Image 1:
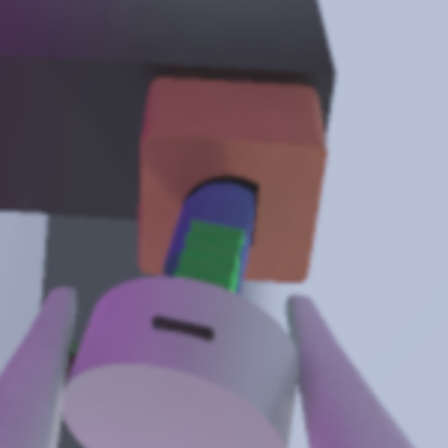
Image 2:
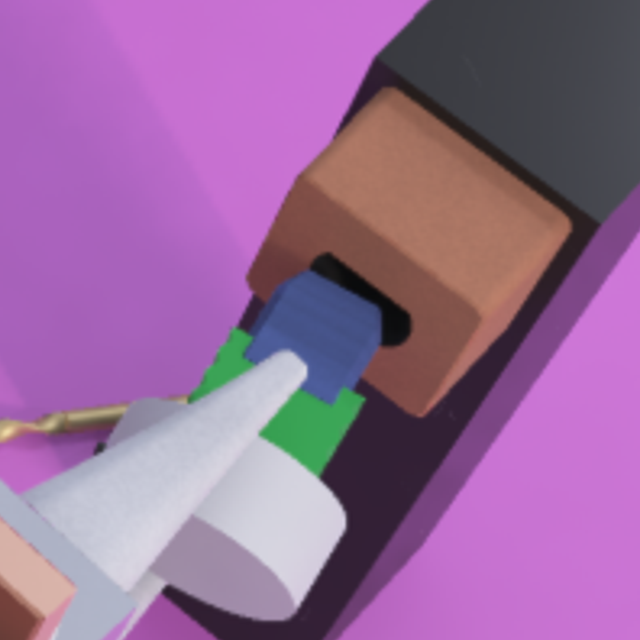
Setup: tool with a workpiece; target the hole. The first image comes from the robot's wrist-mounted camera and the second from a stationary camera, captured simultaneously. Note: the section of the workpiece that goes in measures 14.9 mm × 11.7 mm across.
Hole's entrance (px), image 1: (228, 213)
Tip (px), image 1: (229, 209)
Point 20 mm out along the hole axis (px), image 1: (228, 298)
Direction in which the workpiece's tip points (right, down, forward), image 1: [0.26, -0.63, 0.73]
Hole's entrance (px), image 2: (359, 300)
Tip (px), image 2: (338, 298)
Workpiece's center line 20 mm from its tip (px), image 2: (262, 424)
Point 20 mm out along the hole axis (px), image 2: (265, 399)
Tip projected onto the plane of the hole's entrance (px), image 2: (346, 289)
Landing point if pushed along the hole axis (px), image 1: (229, 203)

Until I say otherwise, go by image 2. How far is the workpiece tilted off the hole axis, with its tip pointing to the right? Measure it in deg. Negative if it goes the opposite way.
-11

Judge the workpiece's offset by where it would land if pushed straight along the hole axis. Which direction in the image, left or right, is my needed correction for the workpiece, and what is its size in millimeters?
Right, 2 mm

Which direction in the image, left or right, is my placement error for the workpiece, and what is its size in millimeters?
Left, 2 mm

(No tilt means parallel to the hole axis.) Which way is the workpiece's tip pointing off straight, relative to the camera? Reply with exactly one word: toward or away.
toward

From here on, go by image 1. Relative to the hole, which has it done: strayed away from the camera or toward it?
toward
